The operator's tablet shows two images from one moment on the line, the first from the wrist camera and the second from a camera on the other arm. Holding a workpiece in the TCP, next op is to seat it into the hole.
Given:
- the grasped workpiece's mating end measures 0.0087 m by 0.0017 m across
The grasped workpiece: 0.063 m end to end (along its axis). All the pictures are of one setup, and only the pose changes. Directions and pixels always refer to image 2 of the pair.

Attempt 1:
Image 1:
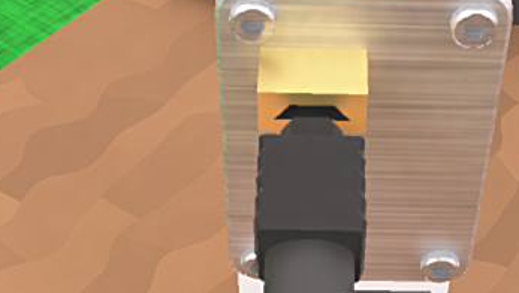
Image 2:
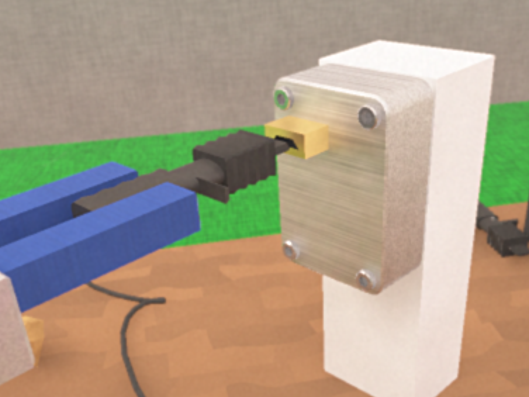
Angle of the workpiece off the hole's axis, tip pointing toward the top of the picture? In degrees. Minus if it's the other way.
0
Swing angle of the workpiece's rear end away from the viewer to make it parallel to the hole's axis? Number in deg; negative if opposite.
0
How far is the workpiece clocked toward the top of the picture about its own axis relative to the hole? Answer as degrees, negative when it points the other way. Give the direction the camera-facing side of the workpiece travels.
0
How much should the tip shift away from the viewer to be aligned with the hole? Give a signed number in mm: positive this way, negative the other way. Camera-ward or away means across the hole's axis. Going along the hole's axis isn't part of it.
0.0
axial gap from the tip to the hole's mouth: 1.8 mm

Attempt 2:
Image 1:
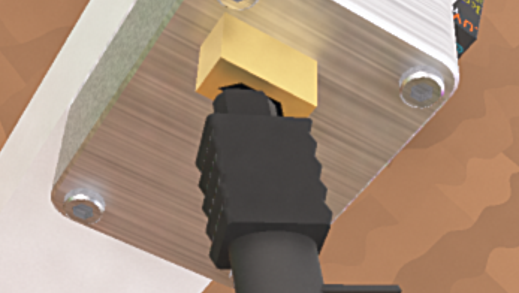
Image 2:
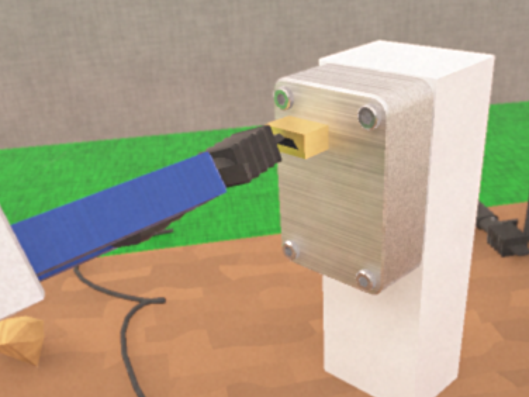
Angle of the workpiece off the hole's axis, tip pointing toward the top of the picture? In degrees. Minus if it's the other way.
6
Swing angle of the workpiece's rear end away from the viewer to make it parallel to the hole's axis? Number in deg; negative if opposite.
11
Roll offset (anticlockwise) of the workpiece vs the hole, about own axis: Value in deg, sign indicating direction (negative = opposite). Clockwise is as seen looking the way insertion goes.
19
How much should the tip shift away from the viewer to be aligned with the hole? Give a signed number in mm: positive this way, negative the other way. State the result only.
-1.8
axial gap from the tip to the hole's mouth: 1.7 mm

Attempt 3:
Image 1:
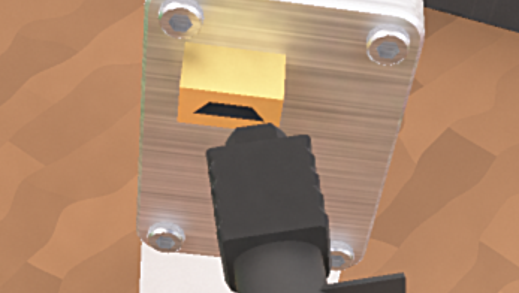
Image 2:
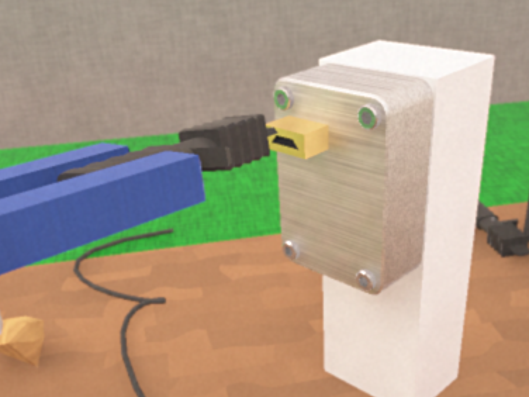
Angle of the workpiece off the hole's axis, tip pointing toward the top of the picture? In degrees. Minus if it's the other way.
-2
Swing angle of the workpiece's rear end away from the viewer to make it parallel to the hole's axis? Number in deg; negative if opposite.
10
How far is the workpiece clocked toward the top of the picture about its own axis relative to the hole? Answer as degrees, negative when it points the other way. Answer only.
12
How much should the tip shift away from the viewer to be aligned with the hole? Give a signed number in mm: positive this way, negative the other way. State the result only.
5.9
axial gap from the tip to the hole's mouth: 10.0 mm
